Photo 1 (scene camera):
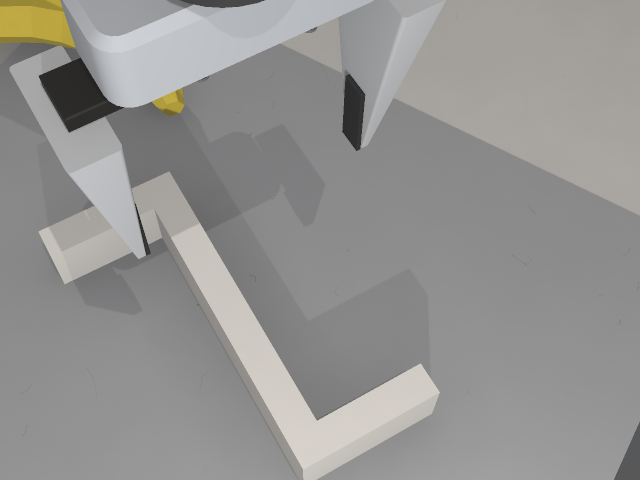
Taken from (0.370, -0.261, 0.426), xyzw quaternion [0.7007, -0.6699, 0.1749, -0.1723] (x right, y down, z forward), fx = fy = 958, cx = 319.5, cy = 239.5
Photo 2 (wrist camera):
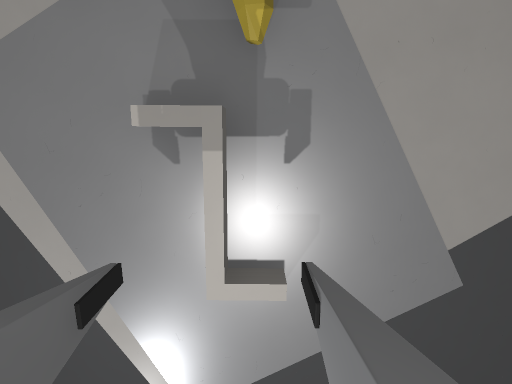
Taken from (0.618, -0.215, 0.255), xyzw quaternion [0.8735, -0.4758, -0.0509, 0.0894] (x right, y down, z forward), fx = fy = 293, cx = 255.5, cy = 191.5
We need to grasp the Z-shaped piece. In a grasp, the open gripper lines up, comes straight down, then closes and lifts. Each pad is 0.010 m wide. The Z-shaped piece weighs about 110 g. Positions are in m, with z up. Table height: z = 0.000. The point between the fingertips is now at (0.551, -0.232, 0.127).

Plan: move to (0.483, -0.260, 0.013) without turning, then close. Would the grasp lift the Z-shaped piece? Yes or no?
No

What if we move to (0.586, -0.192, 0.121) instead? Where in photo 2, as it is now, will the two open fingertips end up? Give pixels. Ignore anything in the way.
(86, 162) and (270, 161)

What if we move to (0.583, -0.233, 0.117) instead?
(163, 211) and (336, 210)

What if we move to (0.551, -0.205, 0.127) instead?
(70, 243) and (252, 242)

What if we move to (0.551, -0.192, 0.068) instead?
(108, 199) and (237, 198)
